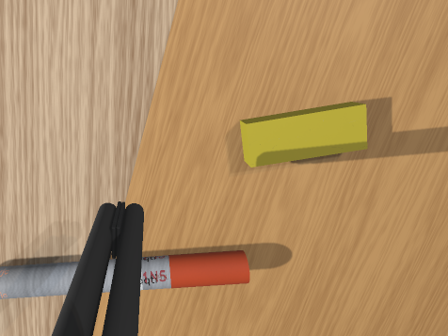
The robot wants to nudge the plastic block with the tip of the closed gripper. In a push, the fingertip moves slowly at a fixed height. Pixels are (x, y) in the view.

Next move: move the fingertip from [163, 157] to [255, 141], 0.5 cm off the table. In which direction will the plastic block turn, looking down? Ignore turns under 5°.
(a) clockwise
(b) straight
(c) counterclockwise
b
